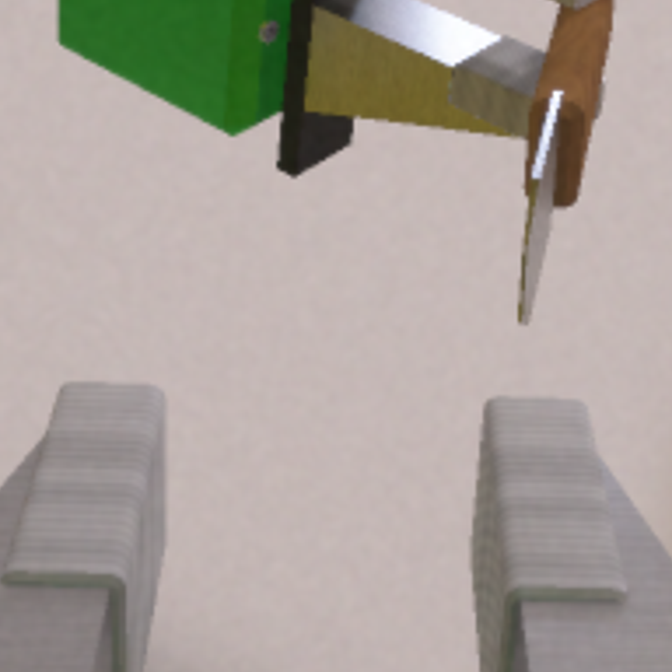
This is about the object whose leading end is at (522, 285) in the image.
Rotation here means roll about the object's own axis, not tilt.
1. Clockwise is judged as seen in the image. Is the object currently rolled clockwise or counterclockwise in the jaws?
counterclockwise
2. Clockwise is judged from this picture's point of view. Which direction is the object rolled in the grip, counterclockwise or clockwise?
counterclockwise
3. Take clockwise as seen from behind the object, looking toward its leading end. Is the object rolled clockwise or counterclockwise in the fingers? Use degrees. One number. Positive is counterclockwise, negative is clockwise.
-5
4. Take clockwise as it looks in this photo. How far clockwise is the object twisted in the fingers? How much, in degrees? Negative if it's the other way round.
-5
